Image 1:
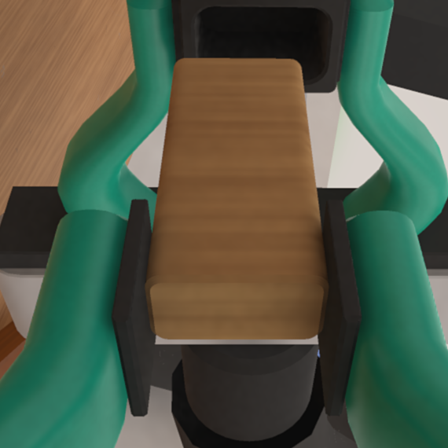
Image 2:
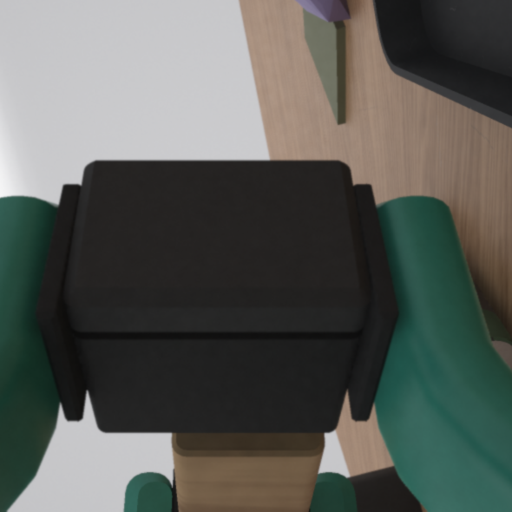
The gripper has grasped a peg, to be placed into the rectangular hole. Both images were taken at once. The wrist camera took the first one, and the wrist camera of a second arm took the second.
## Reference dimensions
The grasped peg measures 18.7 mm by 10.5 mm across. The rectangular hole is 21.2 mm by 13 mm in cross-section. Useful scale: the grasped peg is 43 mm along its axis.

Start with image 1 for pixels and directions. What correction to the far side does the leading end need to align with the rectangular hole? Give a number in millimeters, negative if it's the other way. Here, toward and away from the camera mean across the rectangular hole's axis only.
-1

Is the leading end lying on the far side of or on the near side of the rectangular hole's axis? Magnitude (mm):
far side, 1 mm

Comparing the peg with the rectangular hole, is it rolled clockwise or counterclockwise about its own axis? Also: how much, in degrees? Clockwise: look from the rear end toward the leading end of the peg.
0°
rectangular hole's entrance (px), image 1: (261,46)
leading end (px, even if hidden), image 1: (237,87)
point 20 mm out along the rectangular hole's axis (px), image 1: (264,119)
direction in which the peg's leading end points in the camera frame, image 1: [-0.01, -0.70, 0.72]
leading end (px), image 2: (247,414)
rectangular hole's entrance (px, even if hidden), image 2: (217,363)
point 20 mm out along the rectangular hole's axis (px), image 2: (217,441)
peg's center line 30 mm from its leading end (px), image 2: (241,507)
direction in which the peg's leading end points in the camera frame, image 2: [0.00, -0.65, -0.76]
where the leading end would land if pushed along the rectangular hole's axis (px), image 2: (250,370)
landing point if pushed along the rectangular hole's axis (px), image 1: (237,52)
